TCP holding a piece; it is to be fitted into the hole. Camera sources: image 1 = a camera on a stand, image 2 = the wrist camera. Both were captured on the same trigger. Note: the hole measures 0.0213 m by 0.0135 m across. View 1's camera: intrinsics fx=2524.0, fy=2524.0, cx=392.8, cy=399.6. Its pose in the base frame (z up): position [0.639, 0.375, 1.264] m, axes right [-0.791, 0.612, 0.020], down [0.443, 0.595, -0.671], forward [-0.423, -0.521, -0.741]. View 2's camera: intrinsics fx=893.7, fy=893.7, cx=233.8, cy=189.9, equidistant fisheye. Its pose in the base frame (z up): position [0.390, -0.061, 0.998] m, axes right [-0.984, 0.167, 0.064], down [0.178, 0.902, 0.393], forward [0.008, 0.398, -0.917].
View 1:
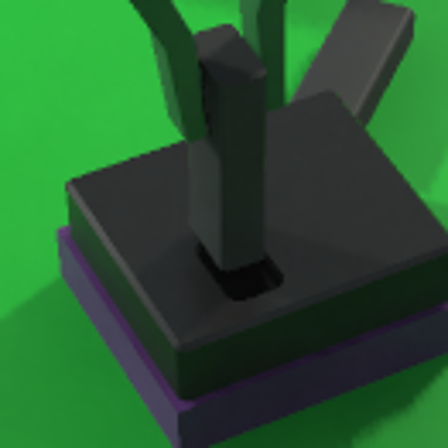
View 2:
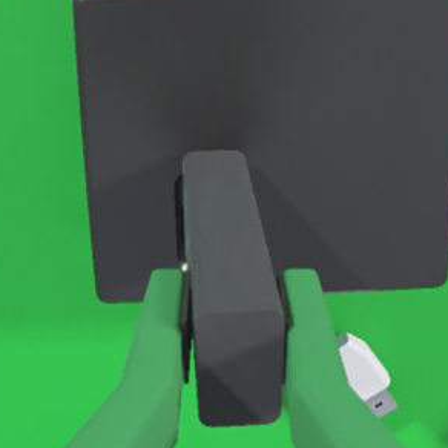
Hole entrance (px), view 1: (239, 264)
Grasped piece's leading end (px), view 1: (227, 238)
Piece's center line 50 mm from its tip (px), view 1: (226, 82)
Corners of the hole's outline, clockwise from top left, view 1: (194, 246), (244, 228), (284, 283), (234, 301)
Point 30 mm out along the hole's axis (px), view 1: (236, 172)
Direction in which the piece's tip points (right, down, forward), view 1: [-0.05, 0.66, 0.75]
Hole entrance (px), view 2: (213, 222)
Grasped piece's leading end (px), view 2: (214, 197)
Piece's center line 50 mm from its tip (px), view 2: (235, 339)
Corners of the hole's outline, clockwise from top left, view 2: (178, 175), (246, 172), (247, 267), (182, 270)
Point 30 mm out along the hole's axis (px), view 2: (221, 296)
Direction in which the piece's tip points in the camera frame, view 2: [-0.08, -0.41, 0.91]
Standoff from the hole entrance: 2.7 mm
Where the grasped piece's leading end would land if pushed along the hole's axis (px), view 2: (213, 192)
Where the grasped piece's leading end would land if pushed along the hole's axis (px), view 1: (227, 247)
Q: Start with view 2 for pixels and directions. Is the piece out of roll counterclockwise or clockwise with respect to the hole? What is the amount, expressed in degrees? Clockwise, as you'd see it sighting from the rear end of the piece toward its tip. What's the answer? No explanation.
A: Clockwise, 1 degree
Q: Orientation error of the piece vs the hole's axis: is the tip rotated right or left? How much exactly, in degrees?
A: Left, 1 degree
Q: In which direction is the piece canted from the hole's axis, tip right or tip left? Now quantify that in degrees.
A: Left, 1 degree
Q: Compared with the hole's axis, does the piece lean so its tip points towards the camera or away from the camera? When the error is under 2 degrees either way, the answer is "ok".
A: ok
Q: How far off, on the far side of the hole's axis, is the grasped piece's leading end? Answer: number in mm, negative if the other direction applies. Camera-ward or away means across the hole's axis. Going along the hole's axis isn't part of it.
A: -6.7
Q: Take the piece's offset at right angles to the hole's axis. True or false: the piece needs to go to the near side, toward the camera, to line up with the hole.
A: False
